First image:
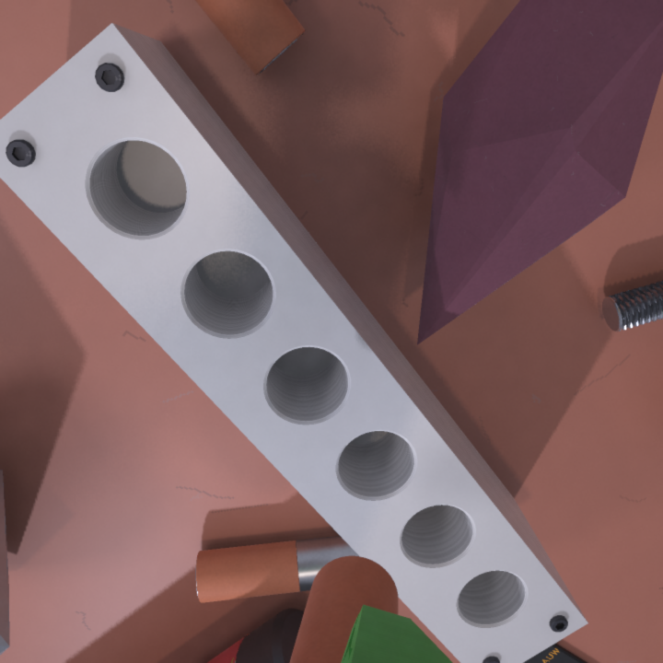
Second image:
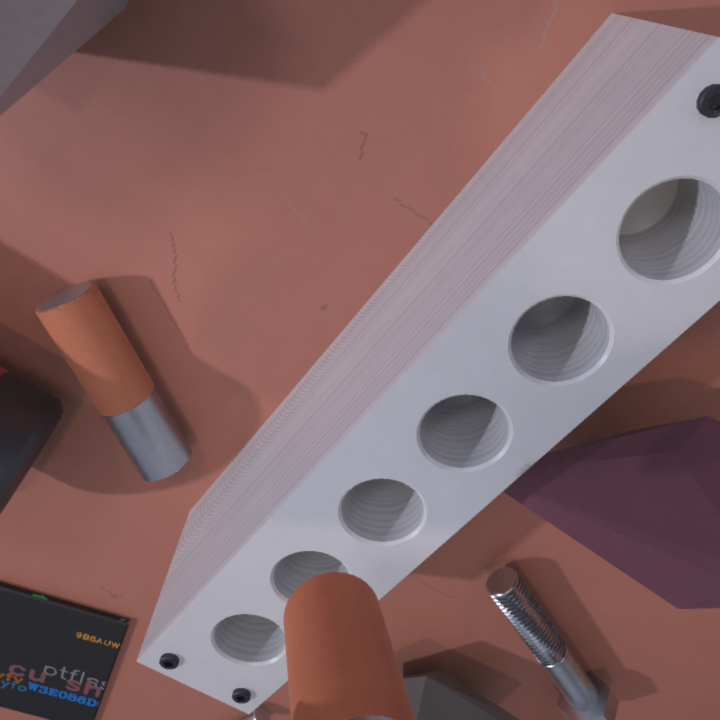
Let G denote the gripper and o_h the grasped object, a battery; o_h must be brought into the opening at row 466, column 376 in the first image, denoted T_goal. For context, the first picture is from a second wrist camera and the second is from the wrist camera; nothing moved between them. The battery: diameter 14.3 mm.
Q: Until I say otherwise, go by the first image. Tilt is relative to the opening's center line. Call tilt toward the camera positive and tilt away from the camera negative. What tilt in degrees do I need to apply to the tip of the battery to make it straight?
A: +16.9°
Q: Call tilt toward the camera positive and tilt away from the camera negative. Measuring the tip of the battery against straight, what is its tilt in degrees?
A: -16.9°
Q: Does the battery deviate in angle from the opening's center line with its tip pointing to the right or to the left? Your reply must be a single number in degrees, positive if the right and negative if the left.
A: 8.8
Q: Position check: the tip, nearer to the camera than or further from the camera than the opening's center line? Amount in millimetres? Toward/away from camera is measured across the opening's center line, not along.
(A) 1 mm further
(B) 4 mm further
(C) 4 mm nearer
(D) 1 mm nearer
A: B
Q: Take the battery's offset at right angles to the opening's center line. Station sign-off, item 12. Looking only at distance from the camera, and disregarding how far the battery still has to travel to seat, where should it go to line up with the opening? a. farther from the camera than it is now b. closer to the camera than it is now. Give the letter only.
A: b
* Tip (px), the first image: (354, 596)
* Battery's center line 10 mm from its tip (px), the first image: (349, 631)
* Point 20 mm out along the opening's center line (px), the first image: (395, 529)
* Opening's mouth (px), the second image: (382, 513)
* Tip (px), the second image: (331, 614)
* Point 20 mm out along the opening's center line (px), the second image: (382, 597)
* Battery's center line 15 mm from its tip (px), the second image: (345, 683)
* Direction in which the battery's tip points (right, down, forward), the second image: [-0.15, -0.24, 0.96]
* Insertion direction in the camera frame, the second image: [0.03, -0.50, 0.87]
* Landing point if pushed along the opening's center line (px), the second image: (342, 485)
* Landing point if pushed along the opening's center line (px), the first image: (336, 490)
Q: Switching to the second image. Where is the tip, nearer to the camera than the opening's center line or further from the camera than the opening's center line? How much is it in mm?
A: Nearer, 6 mm
